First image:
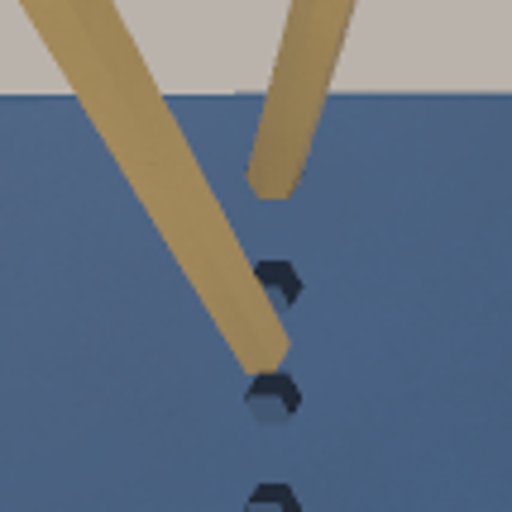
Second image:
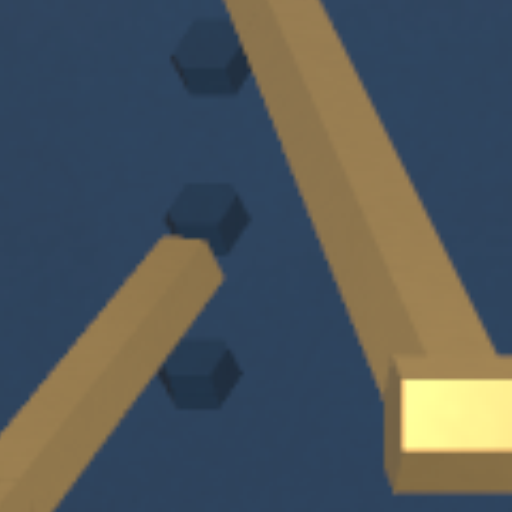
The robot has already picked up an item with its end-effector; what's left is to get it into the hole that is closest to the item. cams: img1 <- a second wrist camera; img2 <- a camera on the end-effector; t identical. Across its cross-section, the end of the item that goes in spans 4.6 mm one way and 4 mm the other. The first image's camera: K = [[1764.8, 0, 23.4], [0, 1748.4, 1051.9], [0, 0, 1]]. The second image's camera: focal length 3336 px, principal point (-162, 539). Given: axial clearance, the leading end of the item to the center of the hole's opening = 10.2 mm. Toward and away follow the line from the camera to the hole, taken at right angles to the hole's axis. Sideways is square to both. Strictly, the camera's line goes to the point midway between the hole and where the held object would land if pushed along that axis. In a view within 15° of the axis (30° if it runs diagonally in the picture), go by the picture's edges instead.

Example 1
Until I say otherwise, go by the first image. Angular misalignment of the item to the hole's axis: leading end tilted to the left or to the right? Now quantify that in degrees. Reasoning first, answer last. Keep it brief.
Leading end at (262, 348)
30 mm back along its center line: (164, 176)
If it were straight, that would be at (326, 163)
The difference has a component of 148.5 px to the left
At about 16.14 px/mm, that's 148.5 / 16.14 = 9.2 mm
Its back end leans asin(9.2 / 30) = 18° that way, so its leading end points to the right
Answer: Right, 18 degrees
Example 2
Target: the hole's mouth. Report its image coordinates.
(273, 398)
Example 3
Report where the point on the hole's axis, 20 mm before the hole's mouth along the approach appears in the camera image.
(310, 302)
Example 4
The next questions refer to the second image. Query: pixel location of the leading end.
(183, 271)
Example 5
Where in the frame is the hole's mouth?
(207, 219)
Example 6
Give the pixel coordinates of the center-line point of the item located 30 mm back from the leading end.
(28, 471)
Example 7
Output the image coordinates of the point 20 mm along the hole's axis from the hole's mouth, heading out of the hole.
(244, 341)
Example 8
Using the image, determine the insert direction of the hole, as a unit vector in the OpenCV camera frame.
[0.00, -0.40, 0.92]
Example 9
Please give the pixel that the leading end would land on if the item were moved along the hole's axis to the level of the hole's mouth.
(167, 212)
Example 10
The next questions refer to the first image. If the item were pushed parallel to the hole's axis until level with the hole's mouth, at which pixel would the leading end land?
(246, 394)
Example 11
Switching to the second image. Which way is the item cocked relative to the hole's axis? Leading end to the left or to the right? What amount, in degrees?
Right, 18 degrees
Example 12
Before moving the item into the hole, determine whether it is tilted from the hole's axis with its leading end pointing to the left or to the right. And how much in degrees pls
Right, 18 degrees
